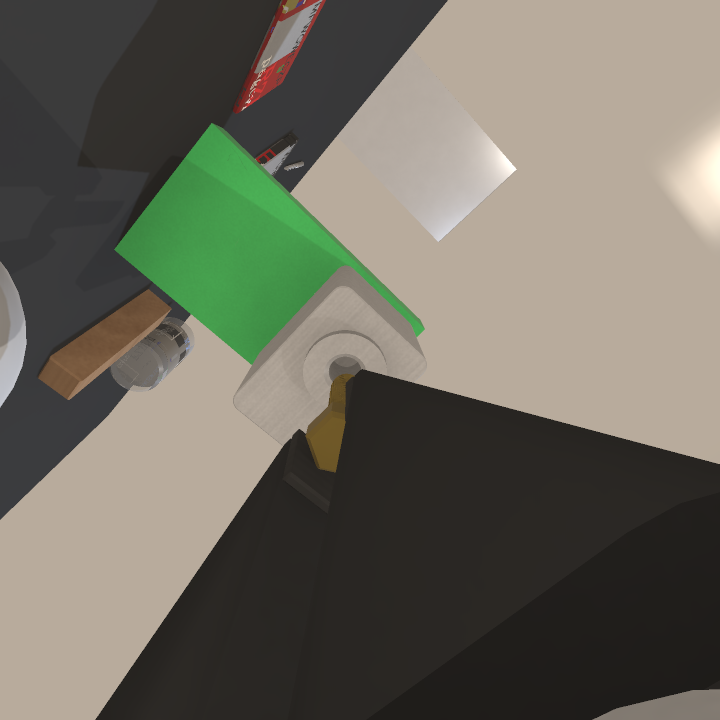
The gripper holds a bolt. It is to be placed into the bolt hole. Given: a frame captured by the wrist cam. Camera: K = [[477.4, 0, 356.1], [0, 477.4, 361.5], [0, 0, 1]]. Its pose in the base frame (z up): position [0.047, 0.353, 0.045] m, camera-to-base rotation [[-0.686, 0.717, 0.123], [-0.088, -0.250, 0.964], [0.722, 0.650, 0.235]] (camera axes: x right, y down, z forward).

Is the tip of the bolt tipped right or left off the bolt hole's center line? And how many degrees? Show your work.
Tip at (346, 387)
20 mm back along its center line: (344, 422)
If it were straight, that would be at (345, 425)
The difference has a component of 1.0 px left
At about 4.78 px/mm, that's 1.0 / 4.78 = 0.2 mm
Its tail end leans asin(0.2 / 20) = 1° that way, so its tip points right
Answer: 1° right
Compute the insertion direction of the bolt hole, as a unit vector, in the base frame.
[-0.12, 0.99, 0.00]
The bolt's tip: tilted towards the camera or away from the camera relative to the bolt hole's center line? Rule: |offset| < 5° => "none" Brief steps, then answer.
Tip at (346, 387)
20 mm back along its center line: (344, 422)
If it were straight, that would be at (345, 425)
The difference has a component of 2.5 px towards the camera
At about 4.29 px/mm, that's 2.5 / 4.29 = 0.6 mm
Its tail end leans asin(0.6 / 20) = 2° that way, so its tip points away from the camera
Answer: none
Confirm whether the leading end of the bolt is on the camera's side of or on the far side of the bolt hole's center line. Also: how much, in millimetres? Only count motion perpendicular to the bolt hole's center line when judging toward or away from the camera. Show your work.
Tip at (346, 387), bolt hole at (345, 373)
Gap along the axis ≈ 11.0 mm
Pushed straight in, it lands at (347, 372)
Its miss has a component of 1.8 px towards the camera
Scale that way ≈ 3.45 px/mm
Offset = 1.8 / 3.45 = 0.5 mm
Answer: 0.5 mm to the camera's side
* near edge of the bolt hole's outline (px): (345, 358)
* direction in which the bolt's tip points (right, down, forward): [0.01, -0.31, 0.95]
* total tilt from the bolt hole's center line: 2°
